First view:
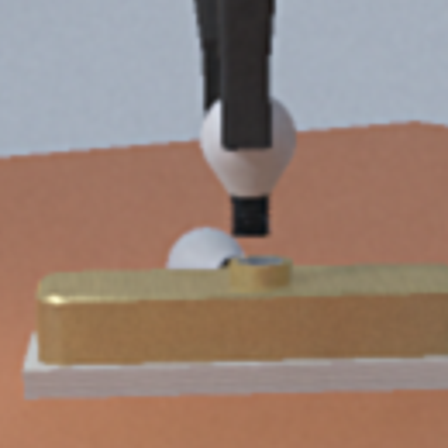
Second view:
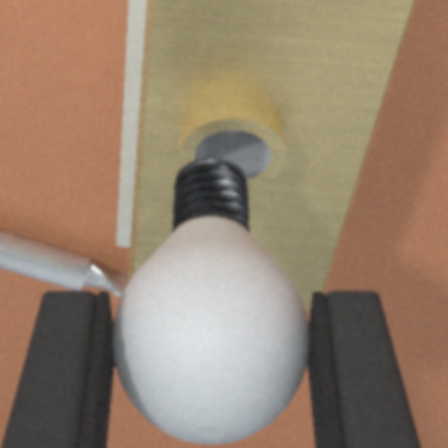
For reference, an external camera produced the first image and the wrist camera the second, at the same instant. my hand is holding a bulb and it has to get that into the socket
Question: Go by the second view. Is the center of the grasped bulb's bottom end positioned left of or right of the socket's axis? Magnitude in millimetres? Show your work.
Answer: Leading end at (211, 180), socket at (232, 156)
Gap along the axis ≈ 8.1 mm
Pushed straight in, it lands at (211, 143)
Its miss has a component of 21.4 px left
Scale that way ≈ 5.96 px/mm
Offset = 21.4 / 5.96 = 3.6 mm
=> 3.6 mm left

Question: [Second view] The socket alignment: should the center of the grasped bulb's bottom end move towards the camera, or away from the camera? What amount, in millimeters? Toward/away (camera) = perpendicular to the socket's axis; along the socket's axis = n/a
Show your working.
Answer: The second view: leading end at (211, 180), socket at (232, 156)
The first view: leading end at (250, 235), socket at (260, 260)
Let g be the gap along the axis, d the offset away from the second view's camera, and s the offset to the right in the second view
s ≈ -3.6 mm
In the second view it looks 3.7 mm out along the axis: 0.74 g + 0.67 d + 0.01 s = 3.7
In the first view it looks -2.6 mm across the axis (right is positive): 0.99 d - 0.17 s = -2.6
Solving: g = 8.0 mm, d = -3.2 mm
=> 3.2 mm away
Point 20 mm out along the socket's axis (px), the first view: (259, 191)
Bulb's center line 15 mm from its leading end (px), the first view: (249, 182)
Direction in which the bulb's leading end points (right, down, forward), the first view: [0.03, 0.99, 0.17]
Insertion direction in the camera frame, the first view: [0.03, 0.99, 0.17]
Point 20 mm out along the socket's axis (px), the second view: (235, 255)
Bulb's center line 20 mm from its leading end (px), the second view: (211, 288)
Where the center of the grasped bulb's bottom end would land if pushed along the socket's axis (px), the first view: (251, 263)

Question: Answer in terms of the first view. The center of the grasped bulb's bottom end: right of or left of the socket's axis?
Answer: Left
